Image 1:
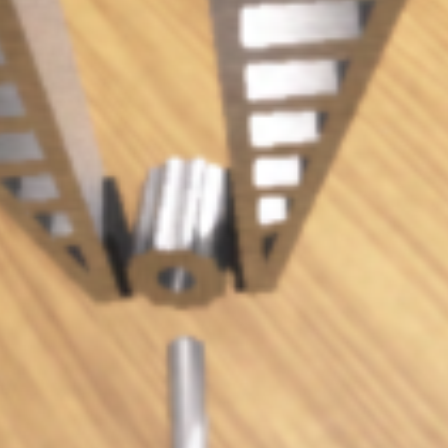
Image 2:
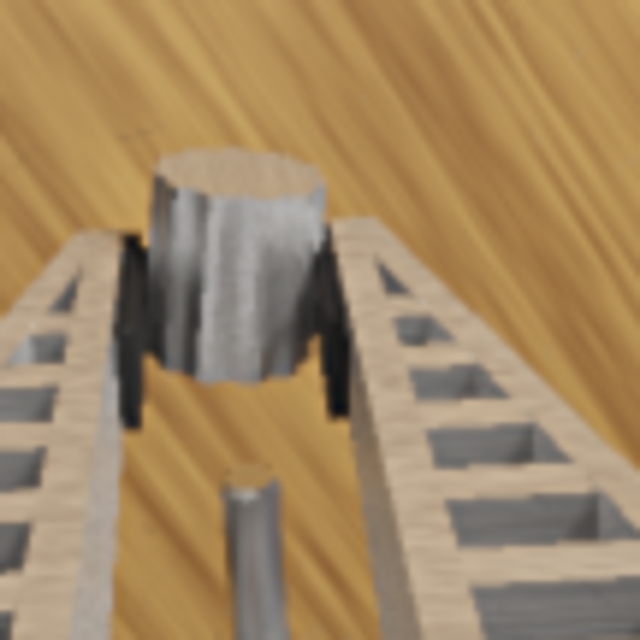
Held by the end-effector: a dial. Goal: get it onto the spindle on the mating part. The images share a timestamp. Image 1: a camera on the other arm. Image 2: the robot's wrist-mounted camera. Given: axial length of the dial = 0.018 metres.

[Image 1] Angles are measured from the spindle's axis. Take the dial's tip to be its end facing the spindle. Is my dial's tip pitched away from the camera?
No.
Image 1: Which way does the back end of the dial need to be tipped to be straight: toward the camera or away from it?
The back end needs to be tipped toward the camera.
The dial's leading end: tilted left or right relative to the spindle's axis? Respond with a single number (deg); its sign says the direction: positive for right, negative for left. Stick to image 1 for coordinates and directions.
-8
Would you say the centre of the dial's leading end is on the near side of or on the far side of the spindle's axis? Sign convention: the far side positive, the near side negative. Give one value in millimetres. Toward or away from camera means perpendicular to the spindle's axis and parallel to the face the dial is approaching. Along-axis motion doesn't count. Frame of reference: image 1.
2.6
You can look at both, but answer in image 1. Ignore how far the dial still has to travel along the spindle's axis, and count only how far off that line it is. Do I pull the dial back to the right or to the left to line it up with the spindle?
right
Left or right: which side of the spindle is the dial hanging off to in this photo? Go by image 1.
left
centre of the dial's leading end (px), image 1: (176, 279)
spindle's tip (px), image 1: (185, 343)
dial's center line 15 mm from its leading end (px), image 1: (187, 205)
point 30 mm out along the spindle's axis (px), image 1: (180, 178)
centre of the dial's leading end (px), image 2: (225, 348)
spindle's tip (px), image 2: (249, 476)
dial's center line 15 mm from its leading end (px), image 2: (237, 200)
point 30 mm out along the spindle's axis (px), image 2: (229, 192)
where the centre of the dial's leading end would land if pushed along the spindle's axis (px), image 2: (234, 463)
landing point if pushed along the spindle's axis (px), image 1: (178, 351)
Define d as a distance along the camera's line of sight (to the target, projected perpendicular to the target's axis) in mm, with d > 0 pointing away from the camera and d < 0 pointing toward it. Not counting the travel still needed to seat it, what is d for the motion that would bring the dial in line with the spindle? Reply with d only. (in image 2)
-2.5
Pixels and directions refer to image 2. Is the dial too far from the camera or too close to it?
Too far from the camera, by 2.5 mm.
